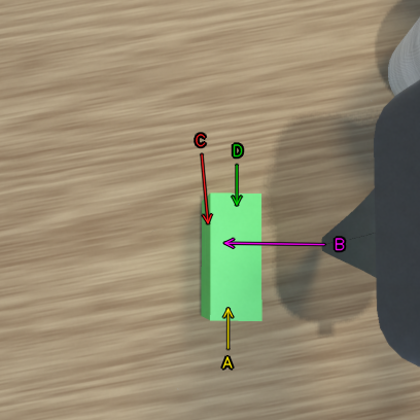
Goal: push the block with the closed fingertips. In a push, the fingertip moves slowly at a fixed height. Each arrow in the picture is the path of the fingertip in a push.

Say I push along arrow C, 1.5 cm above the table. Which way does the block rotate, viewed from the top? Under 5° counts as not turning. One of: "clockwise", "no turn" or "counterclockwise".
counterclockwise
